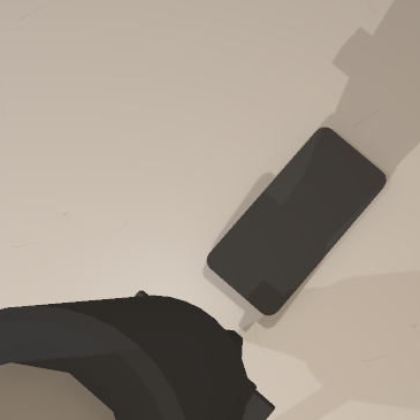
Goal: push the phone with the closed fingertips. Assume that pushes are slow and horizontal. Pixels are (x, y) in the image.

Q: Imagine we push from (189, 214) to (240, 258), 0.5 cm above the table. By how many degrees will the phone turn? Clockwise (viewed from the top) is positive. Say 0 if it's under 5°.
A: -14
